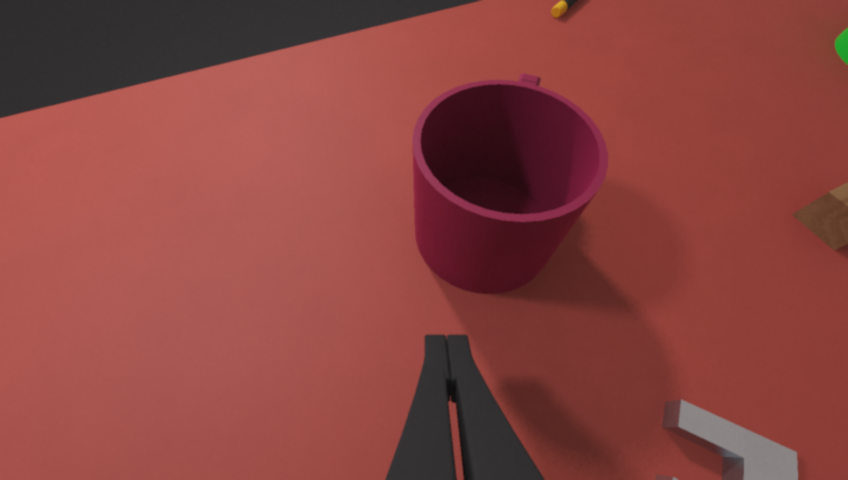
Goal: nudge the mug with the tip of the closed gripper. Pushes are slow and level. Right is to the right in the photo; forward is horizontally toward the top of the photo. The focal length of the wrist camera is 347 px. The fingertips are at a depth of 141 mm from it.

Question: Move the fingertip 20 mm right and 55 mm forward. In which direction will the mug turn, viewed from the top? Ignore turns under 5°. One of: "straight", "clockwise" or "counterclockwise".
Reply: straight

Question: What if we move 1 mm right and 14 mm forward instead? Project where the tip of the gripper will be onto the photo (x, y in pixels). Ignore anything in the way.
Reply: (446, 311)

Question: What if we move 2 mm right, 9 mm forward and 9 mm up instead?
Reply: (451, 315)

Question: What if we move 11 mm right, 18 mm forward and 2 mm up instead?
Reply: (470, 300)

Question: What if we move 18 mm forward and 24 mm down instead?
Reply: (441, 319)

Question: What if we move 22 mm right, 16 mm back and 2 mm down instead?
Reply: (504, 388)

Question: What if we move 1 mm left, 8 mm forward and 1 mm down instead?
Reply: (441, 325)
